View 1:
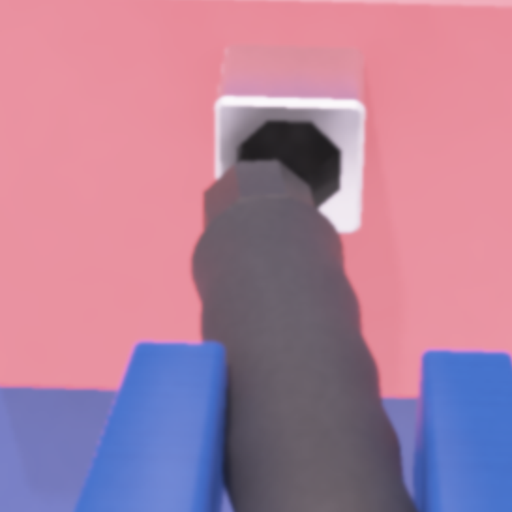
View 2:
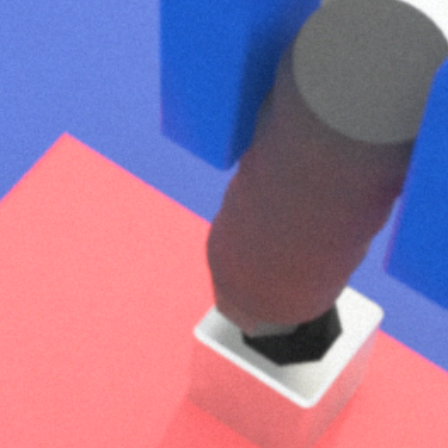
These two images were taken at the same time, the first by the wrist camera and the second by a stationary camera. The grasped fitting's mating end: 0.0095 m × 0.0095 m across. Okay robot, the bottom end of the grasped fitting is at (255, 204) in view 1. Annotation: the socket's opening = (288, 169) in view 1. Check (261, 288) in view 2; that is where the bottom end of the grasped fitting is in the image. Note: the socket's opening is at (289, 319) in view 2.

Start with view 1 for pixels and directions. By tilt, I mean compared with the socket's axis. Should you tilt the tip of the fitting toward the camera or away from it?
away
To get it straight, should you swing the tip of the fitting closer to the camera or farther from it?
farther
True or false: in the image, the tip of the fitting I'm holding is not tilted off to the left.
False
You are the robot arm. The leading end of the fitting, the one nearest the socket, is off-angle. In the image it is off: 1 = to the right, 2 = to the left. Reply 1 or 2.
2
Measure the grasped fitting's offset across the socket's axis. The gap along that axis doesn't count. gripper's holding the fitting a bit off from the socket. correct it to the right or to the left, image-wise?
to the right
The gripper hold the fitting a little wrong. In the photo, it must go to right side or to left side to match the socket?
Right side
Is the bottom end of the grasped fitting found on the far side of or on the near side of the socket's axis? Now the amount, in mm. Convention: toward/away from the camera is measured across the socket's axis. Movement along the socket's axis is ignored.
far side, 2 mm
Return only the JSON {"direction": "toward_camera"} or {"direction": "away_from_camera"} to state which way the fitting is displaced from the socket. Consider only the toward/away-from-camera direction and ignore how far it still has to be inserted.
{"direction": "away_from_camera"}
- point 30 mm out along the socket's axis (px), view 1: (275, 346)
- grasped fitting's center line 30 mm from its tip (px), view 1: (303, 425)
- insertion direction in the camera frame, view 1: [0.01, -0.53, 0.85]
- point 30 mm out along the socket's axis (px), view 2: (328, 138)
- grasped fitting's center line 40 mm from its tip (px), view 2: (355, 107)
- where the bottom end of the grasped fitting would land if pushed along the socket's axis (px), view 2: (256, 313)
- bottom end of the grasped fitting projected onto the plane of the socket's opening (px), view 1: (257, 181)
